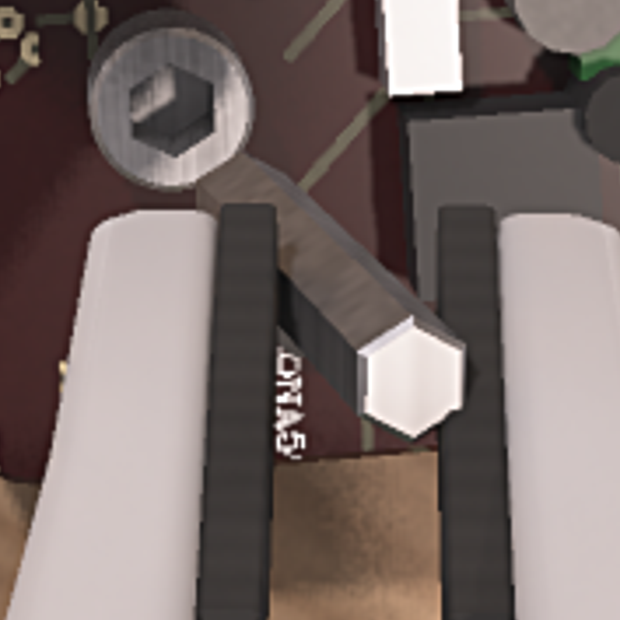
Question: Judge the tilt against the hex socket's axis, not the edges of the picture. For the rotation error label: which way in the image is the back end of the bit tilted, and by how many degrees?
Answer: Right, 9°

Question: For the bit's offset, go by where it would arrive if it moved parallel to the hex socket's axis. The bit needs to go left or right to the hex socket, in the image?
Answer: Left

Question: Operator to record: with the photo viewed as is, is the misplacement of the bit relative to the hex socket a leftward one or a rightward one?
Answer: Rightward

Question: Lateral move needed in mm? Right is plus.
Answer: -2 mm

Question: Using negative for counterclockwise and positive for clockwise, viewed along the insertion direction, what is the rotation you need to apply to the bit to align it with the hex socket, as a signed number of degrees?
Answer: -4°

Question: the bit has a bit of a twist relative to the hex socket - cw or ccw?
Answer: cw

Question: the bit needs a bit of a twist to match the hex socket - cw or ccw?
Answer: ccw
